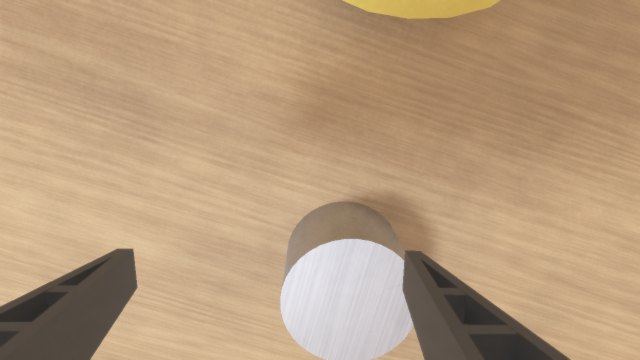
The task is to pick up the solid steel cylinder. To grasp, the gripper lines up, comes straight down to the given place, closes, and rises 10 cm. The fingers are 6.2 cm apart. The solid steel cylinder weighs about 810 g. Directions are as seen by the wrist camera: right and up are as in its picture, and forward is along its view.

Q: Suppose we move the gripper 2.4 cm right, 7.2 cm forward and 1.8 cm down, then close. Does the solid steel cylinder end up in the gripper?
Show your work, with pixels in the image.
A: Open fingertips: [272, 277] and [429, 278]
Their height above the table: 4.1 cm
Way in: clear.
The fingers overlap it by 0.4 cm from their tips.
Width at the pads: 5.3 cm
Once gripped, the pads press on it about 10° from head-on.
Weight: about 810 g
Center of mass: [346, 276], 0.9 cm horizontally from the middle of where it's gripped
The pads can hold that.
Answer: Yes.
